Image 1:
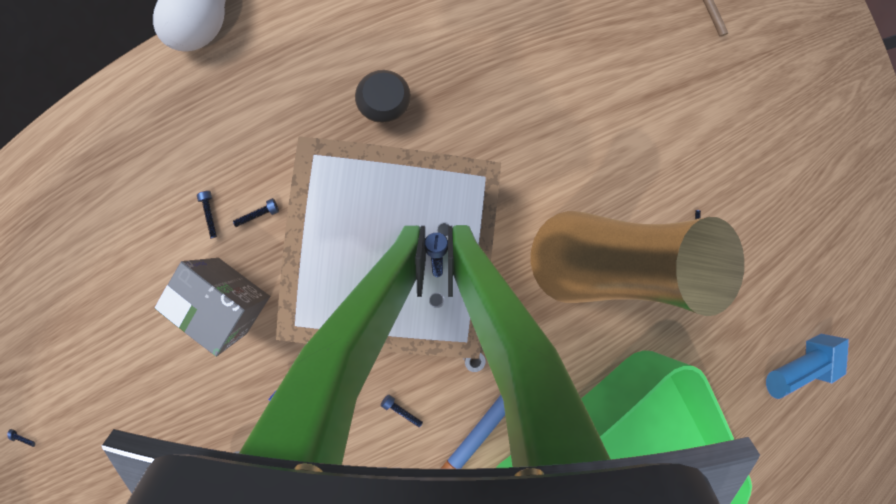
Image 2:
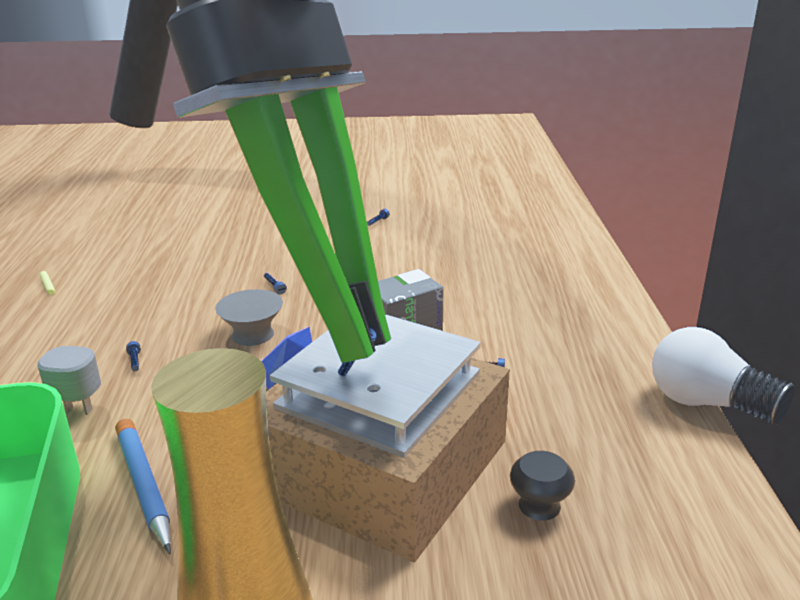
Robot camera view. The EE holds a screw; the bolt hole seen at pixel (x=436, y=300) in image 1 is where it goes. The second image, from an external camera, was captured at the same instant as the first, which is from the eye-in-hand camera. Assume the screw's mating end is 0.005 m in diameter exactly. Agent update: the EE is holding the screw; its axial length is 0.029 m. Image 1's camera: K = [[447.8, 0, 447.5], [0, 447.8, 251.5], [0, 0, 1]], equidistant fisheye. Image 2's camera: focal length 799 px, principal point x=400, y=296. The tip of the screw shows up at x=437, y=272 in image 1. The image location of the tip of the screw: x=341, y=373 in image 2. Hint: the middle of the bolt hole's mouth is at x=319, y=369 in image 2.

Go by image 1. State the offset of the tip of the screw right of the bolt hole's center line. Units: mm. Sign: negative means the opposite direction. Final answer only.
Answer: 0.2
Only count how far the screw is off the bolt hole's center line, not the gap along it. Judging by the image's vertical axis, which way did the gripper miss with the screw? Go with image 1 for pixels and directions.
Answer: Up
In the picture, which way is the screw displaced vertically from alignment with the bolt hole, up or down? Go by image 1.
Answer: Up
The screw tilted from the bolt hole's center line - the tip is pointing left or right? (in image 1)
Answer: Right
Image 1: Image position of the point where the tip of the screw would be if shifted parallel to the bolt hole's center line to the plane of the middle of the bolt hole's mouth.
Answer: x=437, y=272
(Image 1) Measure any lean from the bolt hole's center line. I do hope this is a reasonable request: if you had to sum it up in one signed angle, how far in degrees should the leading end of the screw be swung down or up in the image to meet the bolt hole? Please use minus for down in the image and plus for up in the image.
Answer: +28°
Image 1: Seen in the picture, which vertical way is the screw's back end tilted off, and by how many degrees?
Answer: Up, 28°
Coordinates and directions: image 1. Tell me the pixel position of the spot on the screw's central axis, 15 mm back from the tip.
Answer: x=436, y=257
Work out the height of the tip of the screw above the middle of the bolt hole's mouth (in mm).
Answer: 1.2
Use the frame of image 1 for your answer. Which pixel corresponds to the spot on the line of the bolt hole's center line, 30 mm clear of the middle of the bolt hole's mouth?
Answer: x=448, y=309
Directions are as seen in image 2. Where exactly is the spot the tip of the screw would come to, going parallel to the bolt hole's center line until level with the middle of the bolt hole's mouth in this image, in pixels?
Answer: x=341, y=375
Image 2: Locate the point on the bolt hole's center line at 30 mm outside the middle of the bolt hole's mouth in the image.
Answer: x=315, y=317
